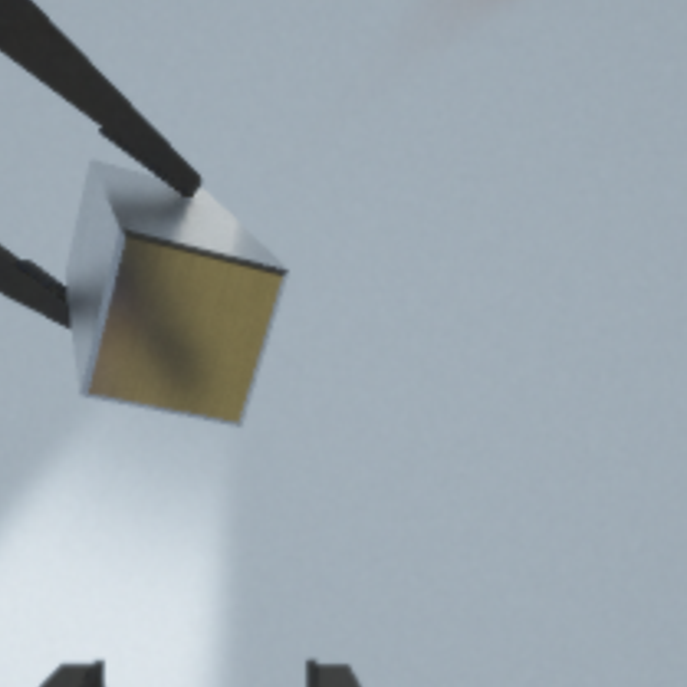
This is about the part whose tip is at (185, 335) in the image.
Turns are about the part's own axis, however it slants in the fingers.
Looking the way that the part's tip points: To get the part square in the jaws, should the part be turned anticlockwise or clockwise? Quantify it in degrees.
Anticlockwise, 19.3 deg
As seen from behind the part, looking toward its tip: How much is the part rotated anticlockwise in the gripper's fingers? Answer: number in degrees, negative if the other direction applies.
-19.3
